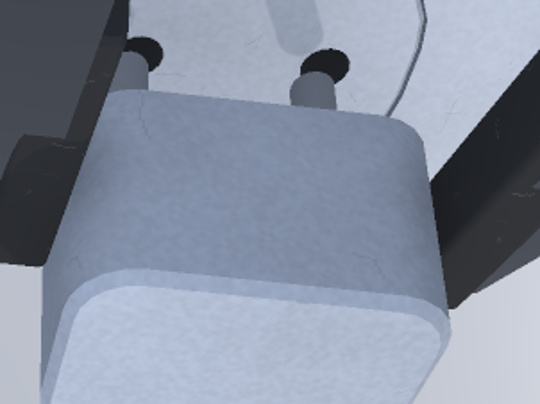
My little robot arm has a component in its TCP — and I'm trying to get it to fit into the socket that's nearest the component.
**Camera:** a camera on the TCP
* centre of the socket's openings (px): (231,62)
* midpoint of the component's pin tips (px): (219,75)
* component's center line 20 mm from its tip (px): (227,222)
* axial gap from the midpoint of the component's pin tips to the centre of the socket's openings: 2.6 mm
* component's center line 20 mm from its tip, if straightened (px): (227,223)
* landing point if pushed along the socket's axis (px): (218,57)
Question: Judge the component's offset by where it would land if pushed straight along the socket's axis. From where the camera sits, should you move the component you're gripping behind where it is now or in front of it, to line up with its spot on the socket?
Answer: Behind
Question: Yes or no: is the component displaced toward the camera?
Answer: Yes
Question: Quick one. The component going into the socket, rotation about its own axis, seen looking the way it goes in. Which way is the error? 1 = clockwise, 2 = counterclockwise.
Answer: 1
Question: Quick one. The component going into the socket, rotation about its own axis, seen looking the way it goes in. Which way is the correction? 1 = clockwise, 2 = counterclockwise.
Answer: 2
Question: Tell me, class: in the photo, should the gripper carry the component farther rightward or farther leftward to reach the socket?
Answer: It should carry it farther rightward.
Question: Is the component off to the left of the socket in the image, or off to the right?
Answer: It's off to the left.
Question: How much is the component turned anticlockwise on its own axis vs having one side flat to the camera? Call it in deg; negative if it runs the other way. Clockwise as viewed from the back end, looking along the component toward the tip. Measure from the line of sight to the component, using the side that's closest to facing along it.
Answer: -18
